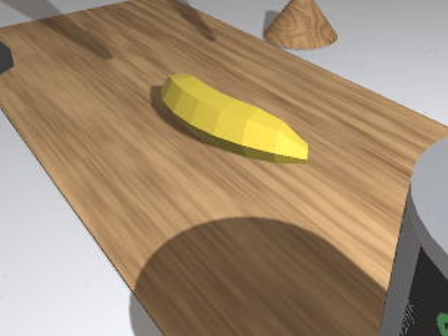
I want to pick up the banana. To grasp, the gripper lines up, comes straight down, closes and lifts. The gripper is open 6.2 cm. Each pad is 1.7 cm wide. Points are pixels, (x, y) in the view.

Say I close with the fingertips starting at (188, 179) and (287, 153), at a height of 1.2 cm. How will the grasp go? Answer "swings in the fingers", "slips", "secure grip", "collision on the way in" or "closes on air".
collision on the way in
